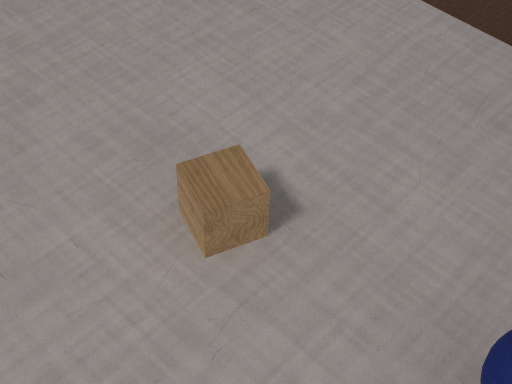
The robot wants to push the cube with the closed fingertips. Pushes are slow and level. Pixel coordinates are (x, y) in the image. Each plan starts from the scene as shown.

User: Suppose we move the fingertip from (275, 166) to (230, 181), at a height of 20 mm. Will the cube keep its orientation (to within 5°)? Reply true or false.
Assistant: false

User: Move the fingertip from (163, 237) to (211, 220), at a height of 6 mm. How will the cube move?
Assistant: It slides along with almost no turn.
